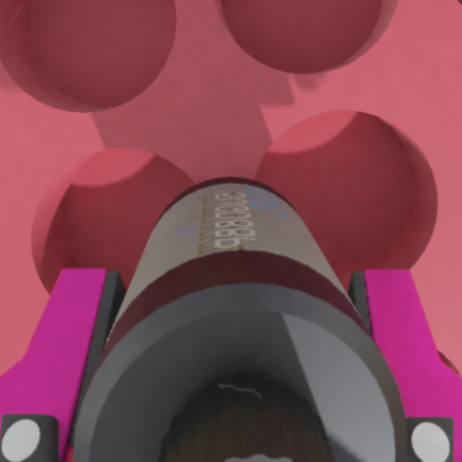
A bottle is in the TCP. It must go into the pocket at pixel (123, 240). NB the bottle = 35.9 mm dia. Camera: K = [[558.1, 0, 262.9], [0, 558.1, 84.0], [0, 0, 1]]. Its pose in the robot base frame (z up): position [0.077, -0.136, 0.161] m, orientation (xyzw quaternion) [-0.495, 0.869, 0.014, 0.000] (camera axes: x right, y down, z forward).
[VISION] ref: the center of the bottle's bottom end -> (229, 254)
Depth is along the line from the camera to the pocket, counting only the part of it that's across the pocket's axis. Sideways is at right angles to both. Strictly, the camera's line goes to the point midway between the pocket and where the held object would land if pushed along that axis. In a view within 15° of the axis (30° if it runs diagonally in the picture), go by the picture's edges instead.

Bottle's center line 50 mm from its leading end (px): (238, 372)
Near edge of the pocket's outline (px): (166, 159)
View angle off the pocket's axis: 22.1°
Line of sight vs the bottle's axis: 17.8°
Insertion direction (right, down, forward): [0.01, -0.02, 1.00]
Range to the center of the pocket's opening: 13.7 cm
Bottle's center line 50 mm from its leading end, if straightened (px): (201, 376)
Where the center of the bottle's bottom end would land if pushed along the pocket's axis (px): (230, 250)

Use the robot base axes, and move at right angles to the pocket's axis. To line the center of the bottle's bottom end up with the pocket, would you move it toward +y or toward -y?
+y

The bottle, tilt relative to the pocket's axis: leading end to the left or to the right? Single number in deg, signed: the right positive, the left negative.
-4.8

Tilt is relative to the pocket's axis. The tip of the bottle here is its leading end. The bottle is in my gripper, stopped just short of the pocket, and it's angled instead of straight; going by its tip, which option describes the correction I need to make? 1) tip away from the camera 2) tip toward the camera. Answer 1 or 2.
2

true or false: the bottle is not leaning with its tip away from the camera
false

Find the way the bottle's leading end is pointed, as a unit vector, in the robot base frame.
[0.04, 0.09, -1.00]

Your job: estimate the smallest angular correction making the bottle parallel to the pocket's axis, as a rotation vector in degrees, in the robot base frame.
[-5, 2, 0]

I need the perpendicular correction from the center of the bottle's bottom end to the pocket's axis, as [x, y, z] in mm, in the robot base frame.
[14.4, 20.2, 0.0]
